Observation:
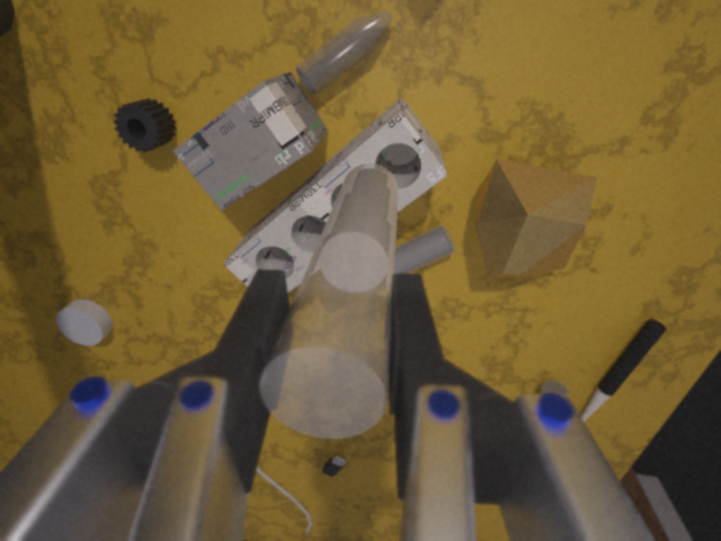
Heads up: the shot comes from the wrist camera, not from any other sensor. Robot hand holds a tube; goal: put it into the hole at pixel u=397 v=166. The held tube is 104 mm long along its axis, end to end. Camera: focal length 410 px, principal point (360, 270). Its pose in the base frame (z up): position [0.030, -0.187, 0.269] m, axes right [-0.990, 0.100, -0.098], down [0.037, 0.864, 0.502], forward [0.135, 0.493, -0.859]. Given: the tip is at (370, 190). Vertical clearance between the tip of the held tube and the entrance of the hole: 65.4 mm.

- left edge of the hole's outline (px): (374, 166)
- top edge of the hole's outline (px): (399, 143)
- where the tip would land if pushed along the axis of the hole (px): (380, 148)
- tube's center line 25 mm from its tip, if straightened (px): (364, 215)

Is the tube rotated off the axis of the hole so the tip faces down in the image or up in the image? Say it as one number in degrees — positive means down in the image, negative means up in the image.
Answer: 0

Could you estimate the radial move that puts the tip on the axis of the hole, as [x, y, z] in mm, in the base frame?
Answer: [-8.8, 10.2, 0.0]

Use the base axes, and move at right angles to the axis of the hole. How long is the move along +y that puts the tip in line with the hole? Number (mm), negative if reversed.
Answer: 10.2

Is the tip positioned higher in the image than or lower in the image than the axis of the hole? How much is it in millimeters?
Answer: 9.3 mm higher

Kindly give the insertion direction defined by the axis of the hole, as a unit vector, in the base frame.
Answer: [0.00, 0.00, -1.00]

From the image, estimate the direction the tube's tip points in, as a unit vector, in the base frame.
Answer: [0.00, 0.00, -1.00]
